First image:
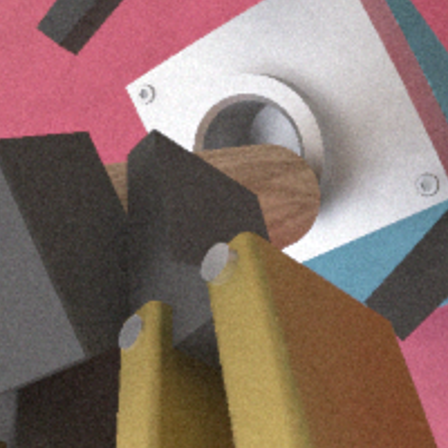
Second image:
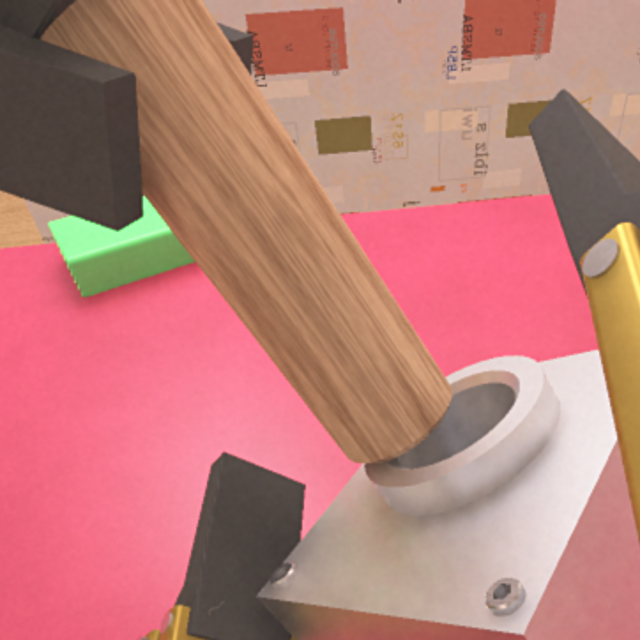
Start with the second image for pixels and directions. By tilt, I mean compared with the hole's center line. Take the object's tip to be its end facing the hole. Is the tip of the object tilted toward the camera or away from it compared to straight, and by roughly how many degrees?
Away from the camera, 2°

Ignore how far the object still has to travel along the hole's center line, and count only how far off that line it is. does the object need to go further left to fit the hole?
no

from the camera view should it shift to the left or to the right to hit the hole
to the right

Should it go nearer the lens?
Yes

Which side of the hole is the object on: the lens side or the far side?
the far side
